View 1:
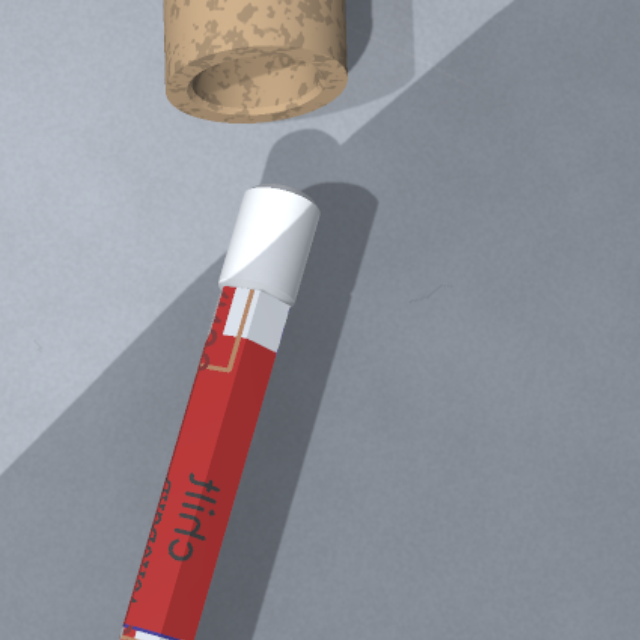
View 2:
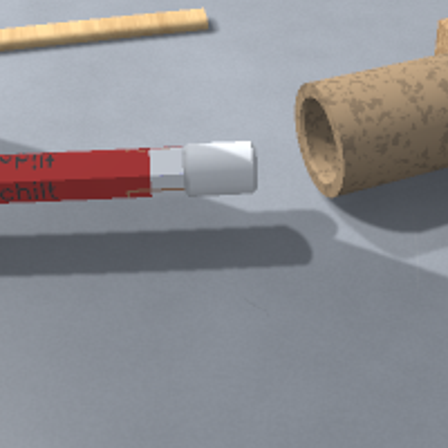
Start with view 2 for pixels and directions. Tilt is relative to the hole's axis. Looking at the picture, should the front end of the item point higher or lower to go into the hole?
higher

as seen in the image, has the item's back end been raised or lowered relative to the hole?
it's been raised.

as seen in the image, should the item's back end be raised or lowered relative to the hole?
it should be lowered.

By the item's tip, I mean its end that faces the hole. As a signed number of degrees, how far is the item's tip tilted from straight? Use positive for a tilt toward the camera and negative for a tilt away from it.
+14.0°

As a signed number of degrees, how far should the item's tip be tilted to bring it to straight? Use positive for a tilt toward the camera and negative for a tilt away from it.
-14.0°

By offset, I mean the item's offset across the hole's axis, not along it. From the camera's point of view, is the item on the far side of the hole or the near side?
The near side

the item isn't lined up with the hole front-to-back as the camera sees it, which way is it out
forward, toward the camera

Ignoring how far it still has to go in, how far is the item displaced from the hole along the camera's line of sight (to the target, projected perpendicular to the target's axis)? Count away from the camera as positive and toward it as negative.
-2.5 mm

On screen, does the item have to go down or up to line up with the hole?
Up

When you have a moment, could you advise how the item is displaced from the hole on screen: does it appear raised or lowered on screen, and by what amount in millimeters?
Lowered, 2.3 mm
